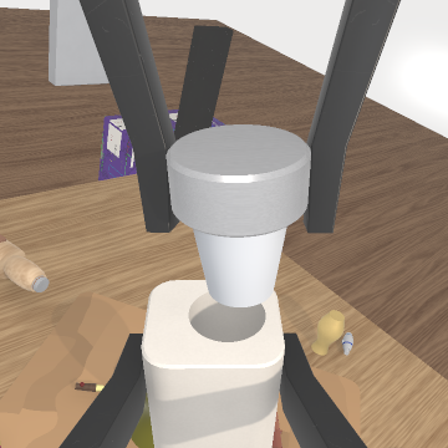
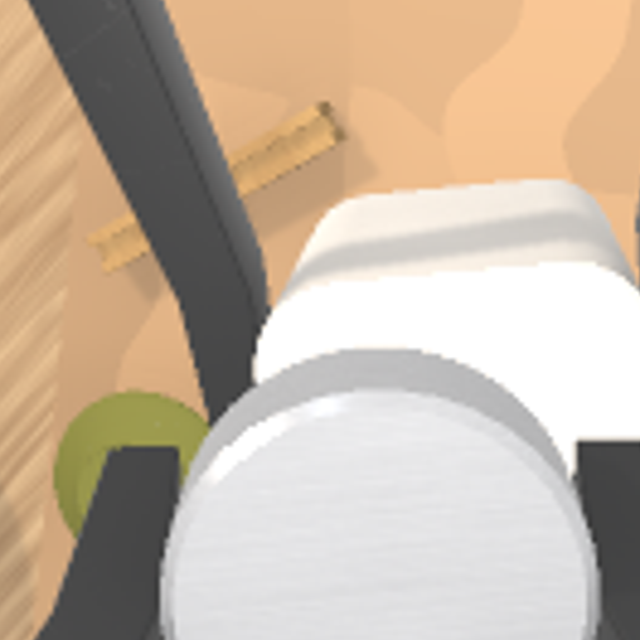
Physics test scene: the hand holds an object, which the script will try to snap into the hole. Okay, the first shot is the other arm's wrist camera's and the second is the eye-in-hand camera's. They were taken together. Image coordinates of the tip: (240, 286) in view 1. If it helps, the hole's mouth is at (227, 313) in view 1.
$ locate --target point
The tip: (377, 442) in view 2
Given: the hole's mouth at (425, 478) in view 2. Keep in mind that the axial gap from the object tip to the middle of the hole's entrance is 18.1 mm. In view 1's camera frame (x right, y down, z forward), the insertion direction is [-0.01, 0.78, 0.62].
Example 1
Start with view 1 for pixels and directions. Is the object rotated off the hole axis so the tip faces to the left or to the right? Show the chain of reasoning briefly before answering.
Tip at (240, 286)
30 mm back along its center line: (238, 179)
If it were straight, that would be at (245, 182)
The difference has a component of 6.9 px to the left
At about 4.52 px/mm, that's 6.9 / 4.52 = 1.5 mm
Its rear end leans asin(1.5 / 30) = 3° that way, so its tip points to the right
=> right
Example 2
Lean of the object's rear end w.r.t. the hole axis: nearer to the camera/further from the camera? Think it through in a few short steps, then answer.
Tip at (240, 286)
30 mm back along its center line: (238, 179)
If it were straight, that would be at (245, 182)
The difference has a component of 3.3 px further from the camera
At about 2.15 px/mm, that's 3.3 / 2.15 = 1.5 mm
Its rear end leans asin(1.5 / 30) = 3° that way, so its tip points nearer to the camera
=> further
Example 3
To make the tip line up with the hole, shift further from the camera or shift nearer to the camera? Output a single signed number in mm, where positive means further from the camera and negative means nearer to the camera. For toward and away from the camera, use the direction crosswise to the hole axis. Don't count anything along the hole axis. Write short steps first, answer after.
View 1: tip at (240, 286), hole at (227, 313)
View 2: tip at (377, 442), hole at (425, 478)
Let g be the gap along the axis, d the offset away from view 1's camera, and s the offset to the right in view 1
s ≈ 3.5 mm
In view 1 it looks 7.1 mm out along the axis: 0.73 g + 0.69 d - 0.01 s = 7.1
In view 2 it looks -2.9 mm out along the axis: 0.28 g + 0.95 d + 0.12 s = -2.9
Solving: g = 18.1 mm, d = -8.8 mm
=> 8.8
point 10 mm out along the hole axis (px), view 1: (227, 288)
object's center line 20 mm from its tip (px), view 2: (378, 520)
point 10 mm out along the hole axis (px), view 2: (423, 508)
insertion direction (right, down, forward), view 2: [0.04, -0.16, 0.99]
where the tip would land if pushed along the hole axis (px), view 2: (386, 394)
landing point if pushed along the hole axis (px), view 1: (238, 335)
